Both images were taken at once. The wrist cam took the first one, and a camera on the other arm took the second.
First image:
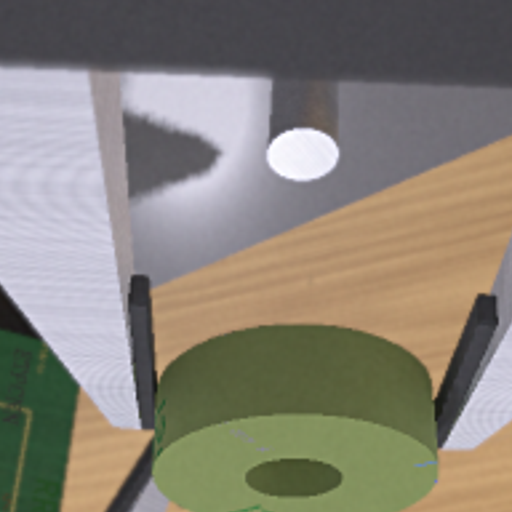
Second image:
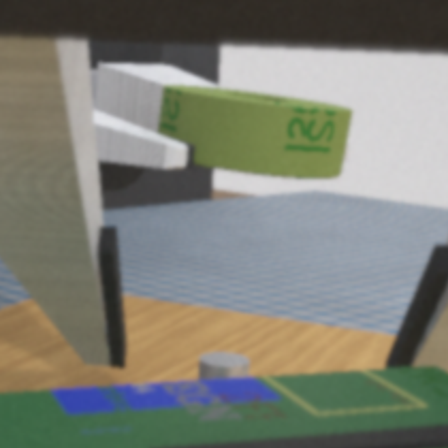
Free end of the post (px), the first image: (302, 155)
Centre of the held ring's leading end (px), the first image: (292, 394)
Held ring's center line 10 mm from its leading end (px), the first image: (293, 461)
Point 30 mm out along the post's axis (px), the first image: (297, 313)
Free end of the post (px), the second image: (224, 359)
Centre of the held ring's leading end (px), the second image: (247, 161)
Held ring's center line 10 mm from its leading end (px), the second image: (255, 109)
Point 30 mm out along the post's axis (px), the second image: (233, 217)
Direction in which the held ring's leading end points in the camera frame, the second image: [-0.12, 0.94, 0.32]
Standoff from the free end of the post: 41 mm
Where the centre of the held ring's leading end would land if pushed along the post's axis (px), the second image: (233, 362)
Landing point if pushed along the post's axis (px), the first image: (300, 169)
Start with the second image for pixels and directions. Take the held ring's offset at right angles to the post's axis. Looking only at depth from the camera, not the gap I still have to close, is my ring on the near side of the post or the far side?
It's on the near side.
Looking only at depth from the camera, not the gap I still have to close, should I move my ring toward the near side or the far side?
Toward the far side.
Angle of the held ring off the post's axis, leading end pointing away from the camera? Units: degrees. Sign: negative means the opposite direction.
1
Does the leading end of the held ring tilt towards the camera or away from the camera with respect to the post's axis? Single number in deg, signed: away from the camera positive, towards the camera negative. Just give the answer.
1
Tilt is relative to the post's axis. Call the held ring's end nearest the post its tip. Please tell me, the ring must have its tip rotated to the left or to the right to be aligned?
To the right.
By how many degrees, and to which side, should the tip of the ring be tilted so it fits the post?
5° to the right
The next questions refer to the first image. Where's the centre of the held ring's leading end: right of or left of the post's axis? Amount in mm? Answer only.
0 mm
